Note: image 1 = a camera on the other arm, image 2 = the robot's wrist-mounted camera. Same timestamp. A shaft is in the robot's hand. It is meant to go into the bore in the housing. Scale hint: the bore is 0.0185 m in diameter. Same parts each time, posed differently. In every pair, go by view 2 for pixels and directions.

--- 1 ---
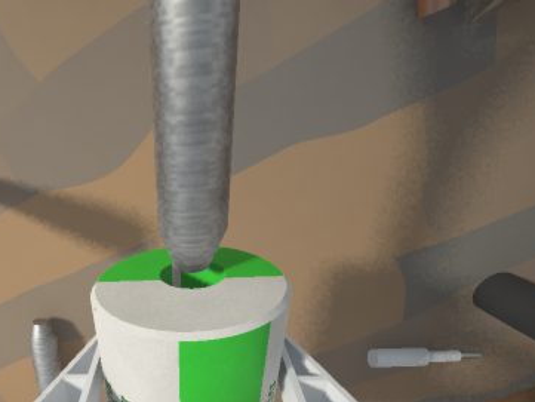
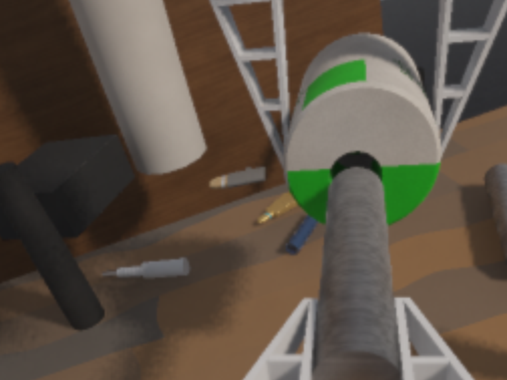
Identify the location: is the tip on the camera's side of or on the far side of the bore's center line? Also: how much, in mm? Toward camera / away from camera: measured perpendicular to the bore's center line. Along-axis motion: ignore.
0 mm
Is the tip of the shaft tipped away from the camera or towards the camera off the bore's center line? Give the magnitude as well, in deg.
0°
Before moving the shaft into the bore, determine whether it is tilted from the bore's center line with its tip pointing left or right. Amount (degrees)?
0°
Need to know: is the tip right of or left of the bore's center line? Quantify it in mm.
0 mm
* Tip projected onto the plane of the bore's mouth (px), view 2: (355, 177)

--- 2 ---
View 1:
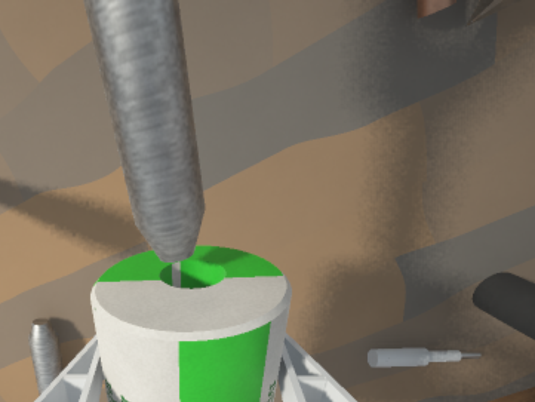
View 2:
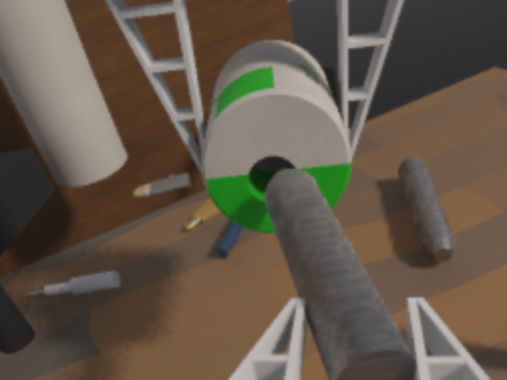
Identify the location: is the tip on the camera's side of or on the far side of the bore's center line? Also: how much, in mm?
Camera's side, 2 mm
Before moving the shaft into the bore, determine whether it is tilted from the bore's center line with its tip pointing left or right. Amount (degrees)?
Left, 8°
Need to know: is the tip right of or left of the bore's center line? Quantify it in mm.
Right, 4 mm
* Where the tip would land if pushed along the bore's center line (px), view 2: (284, 173)

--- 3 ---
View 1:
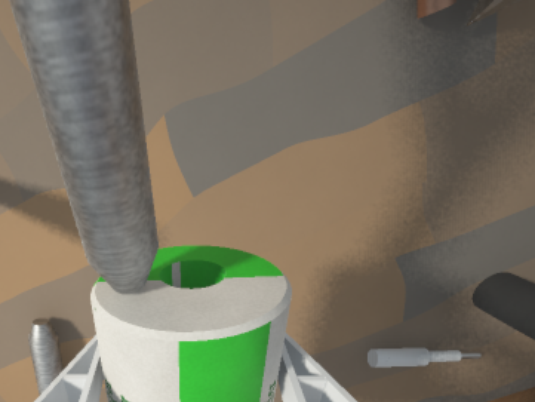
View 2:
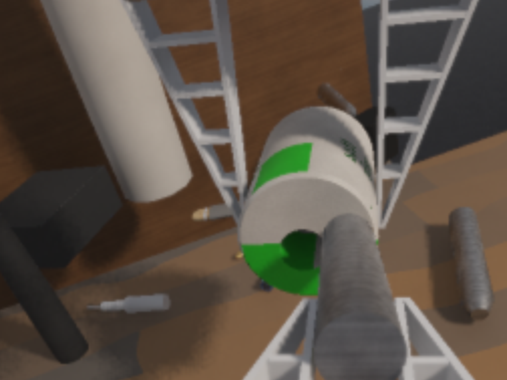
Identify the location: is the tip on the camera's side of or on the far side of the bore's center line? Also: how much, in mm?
Camera's side, 11 mm
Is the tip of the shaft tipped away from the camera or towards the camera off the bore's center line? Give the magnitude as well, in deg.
Away, 15°
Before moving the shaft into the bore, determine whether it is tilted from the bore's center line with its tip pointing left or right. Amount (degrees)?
Left, 1°
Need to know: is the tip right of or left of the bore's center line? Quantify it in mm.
Right, 16 mm
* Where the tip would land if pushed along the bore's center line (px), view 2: (347, 228)

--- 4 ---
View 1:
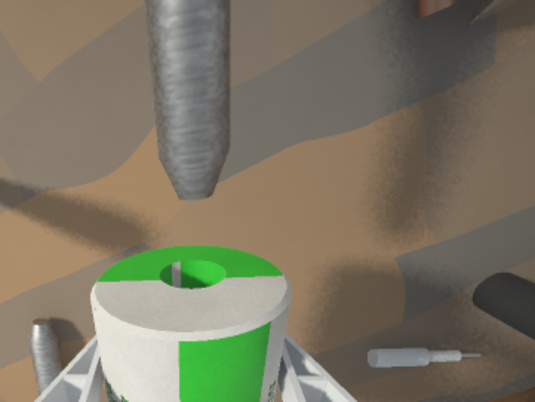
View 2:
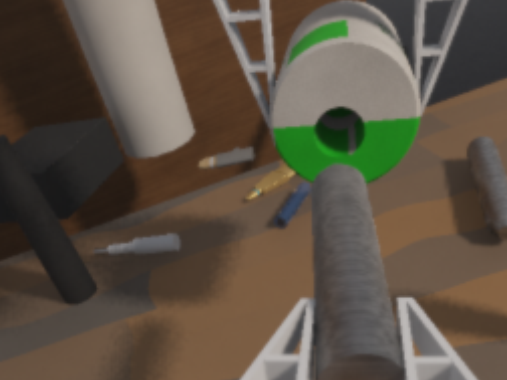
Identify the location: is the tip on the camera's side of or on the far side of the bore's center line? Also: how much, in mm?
Far side, 8 mm
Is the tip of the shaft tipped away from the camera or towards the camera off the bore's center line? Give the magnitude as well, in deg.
Towards, 1°
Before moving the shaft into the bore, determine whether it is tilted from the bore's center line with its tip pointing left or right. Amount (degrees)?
Left, 3°
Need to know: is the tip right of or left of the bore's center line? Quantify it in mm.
Left, 1 mm
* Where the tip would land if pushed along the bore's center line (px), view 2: (337, 155)

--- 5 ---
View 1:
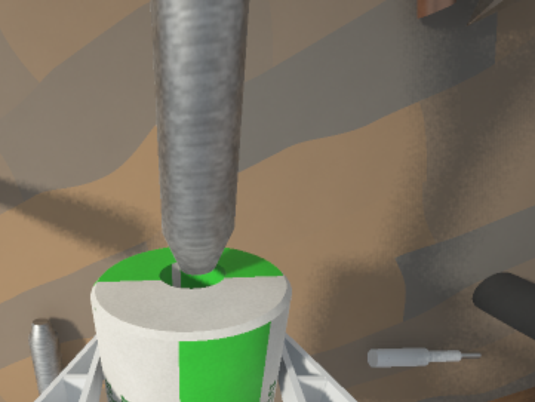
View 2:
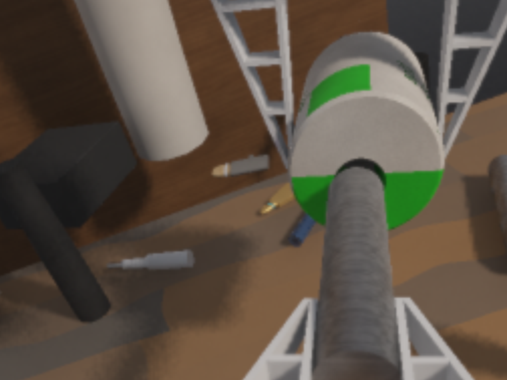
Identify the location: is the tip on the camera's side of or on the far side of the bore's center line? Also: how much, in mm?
Camera's side, 3 mm
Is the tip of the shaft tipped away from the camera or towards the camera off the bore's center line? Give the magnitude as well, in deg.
Away, 3°
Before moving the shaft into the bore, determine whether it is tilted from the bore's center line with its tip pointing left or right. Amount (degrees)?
0°
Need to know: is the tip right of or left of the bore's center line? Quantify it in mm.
Left, 1 mm
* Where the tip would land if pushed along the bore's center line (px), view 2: (355, 175)

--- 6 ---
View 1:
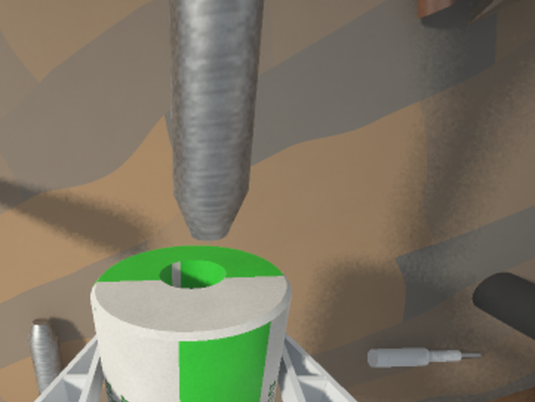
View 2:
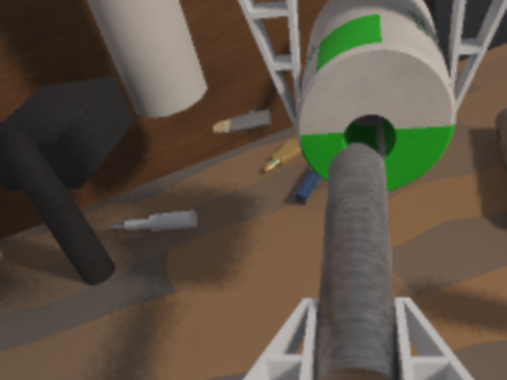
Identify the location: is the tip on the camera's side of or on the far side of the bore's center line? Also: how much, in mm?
Camera's side, 1 mm
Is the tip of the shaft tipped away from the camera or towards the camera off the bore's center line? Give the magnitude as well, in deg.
0°
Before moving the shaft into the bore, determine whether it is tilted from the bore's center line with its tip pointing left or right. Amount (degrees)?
0°
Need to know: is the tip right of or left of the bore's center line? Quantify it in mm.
Left, 4 mm
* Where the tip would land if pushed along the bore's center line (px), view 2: (356, 139)
